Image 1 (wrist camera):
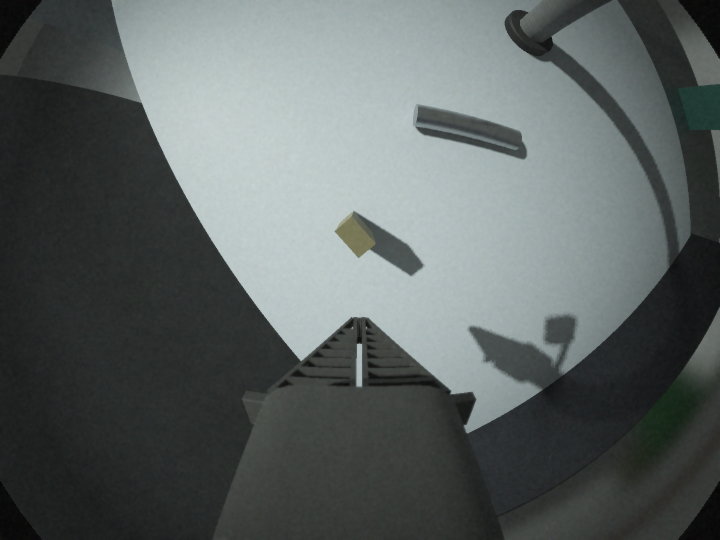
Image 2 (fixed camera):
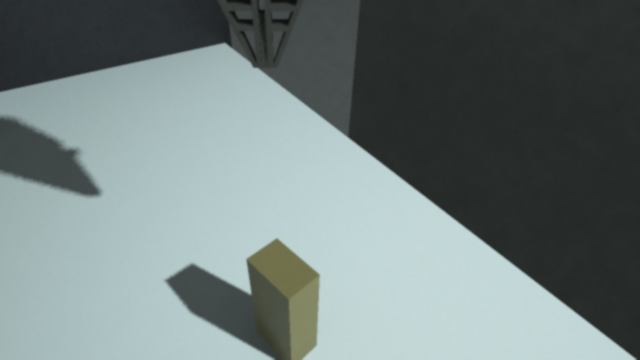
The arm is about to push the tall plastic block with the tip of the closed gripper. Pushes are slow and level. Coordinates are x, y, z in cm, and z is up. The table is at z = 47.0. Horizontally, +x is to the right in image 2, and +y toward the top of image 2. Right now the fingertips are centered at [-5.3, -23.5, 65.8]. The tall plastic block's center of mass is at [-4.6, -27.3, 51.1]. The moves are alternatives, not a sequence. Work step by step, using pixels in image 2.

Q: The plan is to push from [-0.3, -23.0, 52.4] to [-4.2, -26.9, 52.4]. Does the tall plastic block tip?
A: Center of mass: [284, 306]
Path: [348, 244] to [290, 290]
The push is 5.4 cm up, and the edge of the base is 1.2 cm past the center of mass.
Tipping takes table friction over about 0.2, and most tables have more.
Answer: Yes

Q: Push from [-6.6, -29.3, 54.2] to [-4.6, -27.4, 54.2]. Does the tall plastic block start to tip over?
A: Center of mass: [284, 306]
Path: [243, 307] to [282, 278]
The push is 7.2 cm up, and the edge of the base is 1.2 cm past the center of mass.
Tipping takes table friction over about 0.2, and most tables have more.
Answer: Yes.
